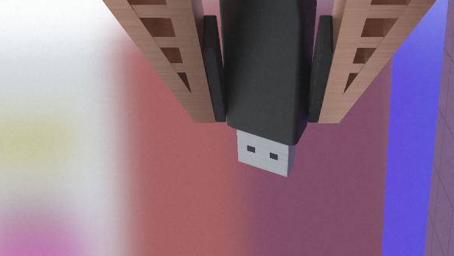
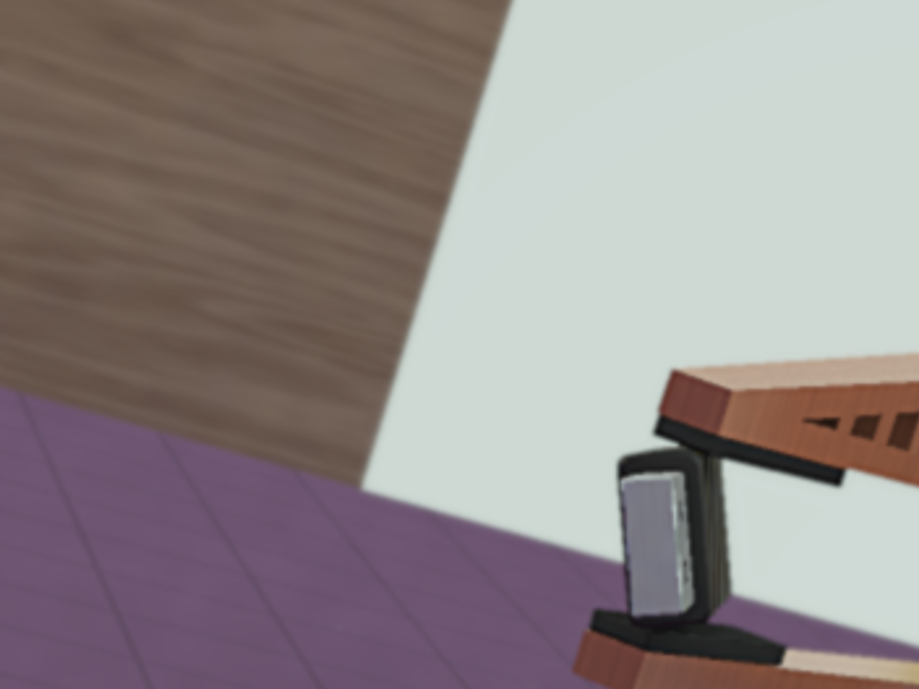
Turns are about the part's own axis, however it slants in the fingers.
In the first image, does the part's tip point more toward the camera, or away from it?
Away

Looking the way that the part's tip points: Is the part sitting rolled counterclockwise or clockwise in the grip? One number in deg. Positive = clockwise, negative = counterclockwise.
23

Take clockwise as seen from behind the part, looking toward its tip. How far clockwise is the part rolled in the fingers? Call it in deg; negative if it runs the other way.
23

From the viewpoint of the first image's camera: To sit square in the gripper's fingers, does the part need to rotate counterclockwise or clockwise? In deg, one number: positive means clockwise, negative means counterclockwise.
-23

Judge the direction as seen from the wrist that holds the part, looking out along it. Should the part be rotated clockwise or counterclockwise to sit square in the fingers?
Counterclockwise
